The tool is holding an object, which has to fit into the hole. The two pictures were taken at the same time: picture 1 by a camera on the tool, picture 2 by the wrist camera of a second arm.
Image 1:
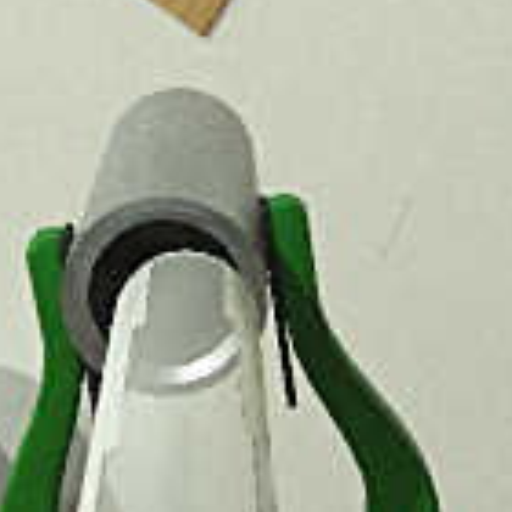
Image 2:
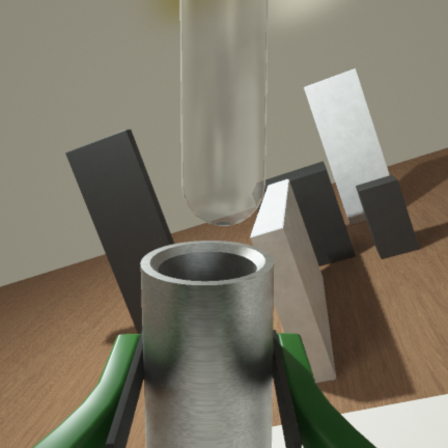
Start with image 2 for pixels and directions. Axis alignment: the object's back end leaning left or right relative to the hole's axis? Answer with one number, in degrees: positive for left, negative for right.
0
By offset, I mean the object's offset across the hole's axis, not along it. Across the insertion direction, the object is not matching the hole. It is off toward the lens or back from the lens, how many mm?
Back from the lens, 1.6 mm.
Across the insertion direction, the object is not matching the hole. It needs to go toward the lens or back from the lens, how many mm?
Toward the lens, 1.6 mm.
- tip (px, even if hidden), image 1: [186, 300]
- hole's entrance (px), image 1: [164, 298]
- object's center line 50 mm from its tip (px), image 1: [180, 459]
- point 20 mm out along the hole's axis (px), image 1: [159, 348]
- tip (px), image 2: [223, 224]
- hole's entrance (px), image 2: [207, 259]
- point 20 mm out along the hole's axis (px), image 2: [206, 167]
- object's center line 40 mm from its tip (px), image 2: [223, 35]
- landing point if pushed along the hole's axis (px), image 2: [223, 257]
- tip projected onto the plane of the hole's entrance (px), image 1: [187, 283]
